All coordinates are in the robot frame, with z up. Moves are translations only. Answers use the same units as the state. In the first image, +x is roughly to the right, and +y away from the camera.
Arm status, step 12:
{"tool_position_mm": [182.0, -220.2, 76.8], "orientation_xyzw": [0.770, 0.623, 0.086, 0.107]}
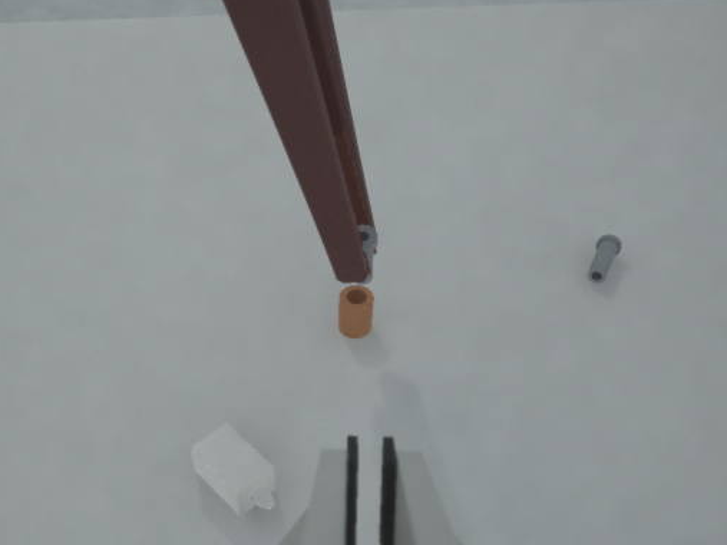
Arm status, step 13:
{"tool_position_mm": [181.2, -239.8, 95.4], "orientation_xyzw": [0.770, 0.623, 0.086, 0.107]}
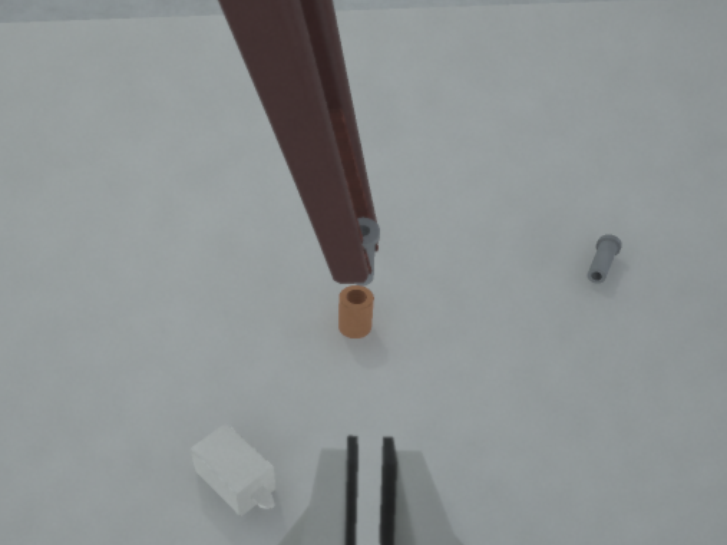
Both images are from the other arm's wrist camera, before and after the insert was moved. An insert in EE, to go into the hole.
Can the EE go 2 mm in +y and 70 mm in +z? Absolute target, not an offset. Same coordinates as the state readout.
[181.2, -237.8, 165.4]
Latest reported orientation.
[0.770, 0.623, 0.086, 0.107]
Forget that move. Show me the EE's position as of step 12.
[182.0, -220.2, 76.8]
